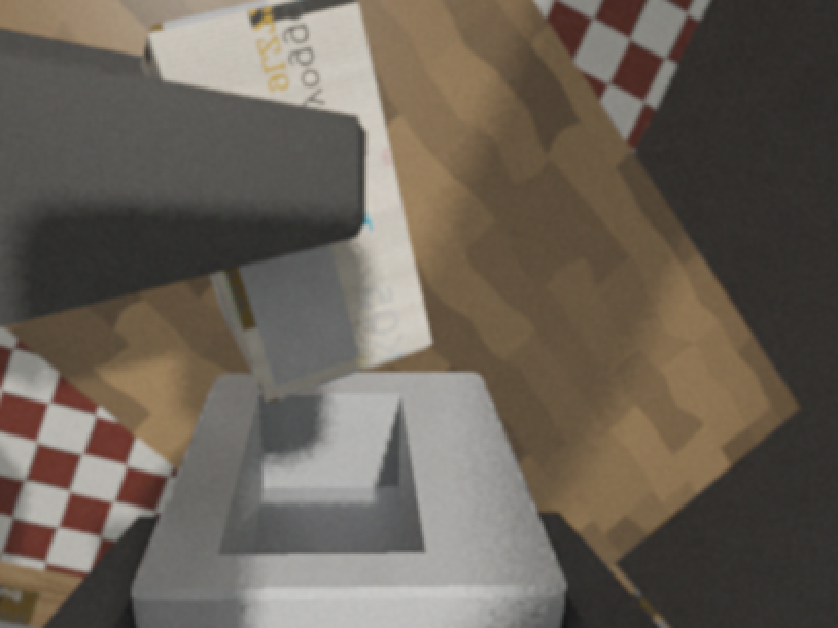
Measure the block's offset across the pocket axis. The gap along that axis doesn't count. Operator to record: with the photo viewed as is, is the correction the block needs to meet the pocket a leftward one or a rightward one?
Rightward
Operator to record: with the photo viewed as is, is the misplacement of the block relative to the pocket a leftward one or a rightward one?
Leftward
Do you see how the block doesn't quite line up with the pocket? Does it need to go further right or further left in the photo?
It needs to go further right.
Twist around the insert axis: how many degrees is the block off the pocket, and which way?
17°, counterclockwise
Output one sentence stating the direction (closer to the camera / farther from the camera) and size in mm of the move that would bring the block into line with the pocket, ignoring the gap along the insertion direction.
Move it 2.1 mm farther from the camera.
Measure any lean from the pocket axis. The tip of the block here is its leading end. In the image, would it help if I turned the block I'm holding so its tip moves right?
No
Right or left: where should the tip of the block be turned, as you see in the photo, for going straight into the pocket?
left
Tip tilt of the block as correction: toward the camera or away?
As correction, the tip should be tilted 2° away from the camera.
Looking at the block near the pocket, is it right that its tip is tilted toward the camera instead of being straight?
Yes
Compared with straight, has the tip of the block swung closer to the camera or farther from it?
closer
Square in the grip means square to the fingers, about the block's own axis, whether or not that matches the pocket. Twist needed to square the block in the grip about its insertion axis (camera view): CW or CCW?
CW
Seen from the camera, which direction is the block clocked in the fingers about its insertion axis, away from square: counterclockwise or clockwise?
counterclockwise
